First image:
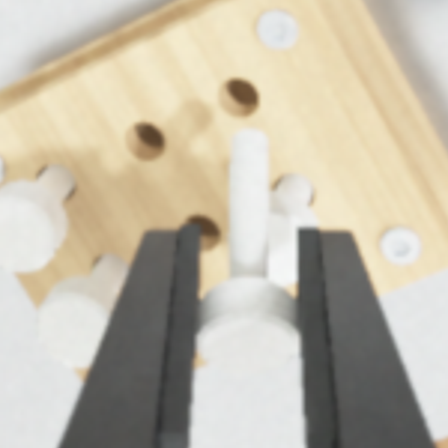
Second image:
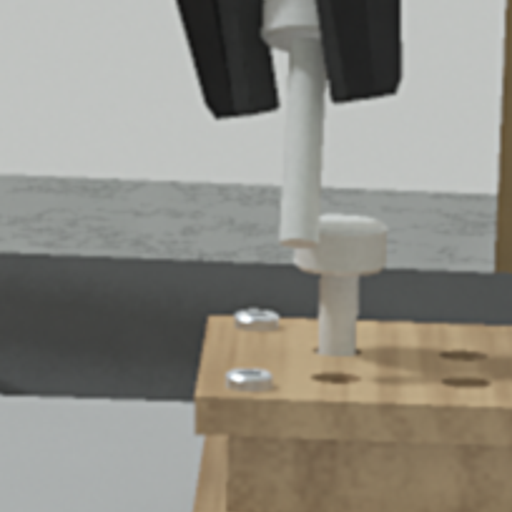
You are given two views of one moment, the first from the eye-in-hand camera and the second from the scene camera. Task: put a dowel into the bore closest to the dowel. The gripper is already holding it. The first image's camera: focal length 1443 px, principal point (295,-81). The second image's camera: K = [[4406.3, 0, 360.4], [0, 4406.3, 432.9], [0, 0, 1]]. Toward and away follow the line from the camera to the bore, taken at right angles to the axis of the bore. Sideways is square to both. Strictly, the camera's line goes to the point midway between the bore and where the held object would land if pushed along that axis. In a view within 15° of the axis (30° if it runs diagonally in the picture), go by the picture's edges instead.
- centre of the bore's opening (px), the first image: (238,98)
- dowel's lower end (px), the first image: (249,142)
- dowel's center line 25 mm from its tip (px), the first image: (248,328)
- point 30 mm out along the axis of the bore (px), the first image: (171,210)
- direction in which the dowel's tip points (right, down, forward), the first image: [-0.02, -0.62, 0.79]
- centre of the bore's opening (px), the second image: (336,378)
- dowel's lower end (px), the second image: (298,243)
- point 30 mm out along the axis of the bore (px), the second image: (345,100)
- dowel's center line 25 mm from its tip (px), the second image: (310,19)
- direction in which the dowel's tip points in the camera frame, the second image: [-0.05, 0.98, -0.21]
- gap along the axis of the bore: 14.2 mm
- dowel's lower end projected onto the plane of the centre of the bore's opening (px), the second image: (294,373)
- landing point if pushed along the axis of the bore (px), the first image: (275,93)

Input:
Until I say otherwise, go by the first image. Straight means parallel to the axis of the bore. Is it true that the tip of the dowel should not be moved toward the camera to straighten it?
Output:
Yes

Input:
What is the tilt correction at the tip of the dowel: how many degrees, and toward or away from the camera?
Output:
15° away from the camera

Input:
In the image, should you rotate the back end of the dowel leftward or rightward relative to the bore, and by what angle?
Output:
Leftward, 20°

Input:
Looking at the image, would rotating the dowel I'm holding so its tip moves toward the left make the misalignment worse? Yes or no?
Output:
Yes

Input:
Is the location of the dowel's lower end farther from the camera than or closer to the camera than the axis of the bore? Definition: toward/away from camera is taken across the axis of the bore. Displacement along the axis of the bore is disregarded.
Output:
closer

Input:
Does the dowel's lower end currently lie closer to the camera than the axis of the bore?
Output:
yes

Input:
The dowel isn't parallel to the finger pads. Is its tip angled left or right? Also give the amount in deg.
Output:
0°

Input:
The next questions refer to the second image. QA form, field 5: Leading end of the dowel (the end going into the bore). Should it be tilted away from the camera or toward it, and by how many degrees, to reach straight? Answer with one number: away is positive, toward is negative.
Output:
25°
